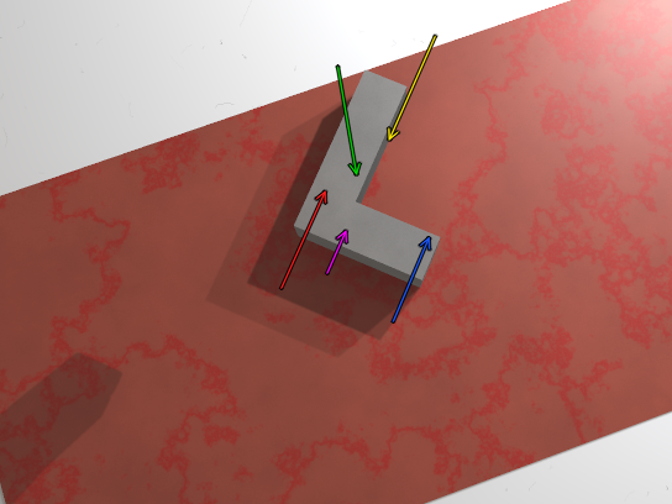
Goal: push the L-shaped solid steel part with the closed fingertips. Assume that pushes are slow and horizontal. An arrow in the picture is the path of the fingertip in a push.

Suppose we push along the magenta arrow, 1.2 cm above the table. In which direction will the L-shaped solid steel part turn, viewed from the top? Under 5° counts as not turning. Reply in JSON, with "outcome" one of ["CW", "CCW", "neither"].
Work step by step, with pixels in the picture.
The push goes from [327, 273] to [345, 231].
In the picture, it goes mostly up.
The center of mass is at [364, 189].
The push's line passes through the center of mass.
Pushing up, through the center of mass, slides it with almost no turn.
Answer: {"outcome": "neither"}
